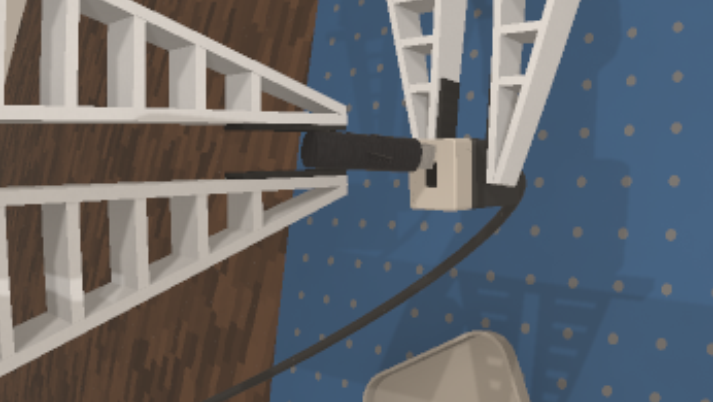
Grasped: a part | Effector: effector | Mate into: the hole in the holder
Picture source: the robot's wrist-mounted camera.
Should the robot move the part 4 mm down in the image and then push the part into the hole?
Not yet. Swing the part's back end 4° down in the image and 6° toward the camera, pivoting on its tip. Roll it 11° counterclockwise, as seen from its back end. Then make that move, and slide it straight in.
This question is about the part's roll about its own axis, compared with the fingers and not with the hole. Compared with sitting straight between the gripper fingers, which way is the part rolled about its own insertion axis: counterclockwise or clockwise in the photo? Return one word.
clockwise
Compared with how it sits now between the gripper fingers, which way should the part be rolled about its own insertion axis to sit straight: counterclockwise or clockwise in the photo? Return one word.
counterclockwise
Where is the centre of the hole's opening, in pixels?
[431, 174]
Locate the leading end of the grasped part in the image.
[430, 156]
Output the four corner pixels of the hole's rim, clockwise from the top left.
[425, 162], [436, 162], [436, 187], [425, 187]
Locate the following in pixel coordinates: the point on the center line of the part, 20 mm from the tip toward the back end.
[360, 152]
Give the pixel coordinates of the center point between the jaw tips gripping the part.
[336, 150]
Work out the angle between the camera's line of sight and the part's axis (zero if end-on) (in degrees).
46
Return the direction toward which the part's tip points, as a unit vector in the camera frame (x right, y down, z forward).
[0.77, 0.04, 0.64]
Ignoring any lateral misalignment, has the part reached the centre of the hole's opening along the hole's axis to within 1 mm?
yes
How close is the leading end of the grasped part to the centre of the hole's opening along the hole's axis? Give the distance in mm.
0 mm
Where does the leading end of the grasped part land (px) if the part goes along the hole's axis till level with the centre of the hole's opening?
[431, 156]
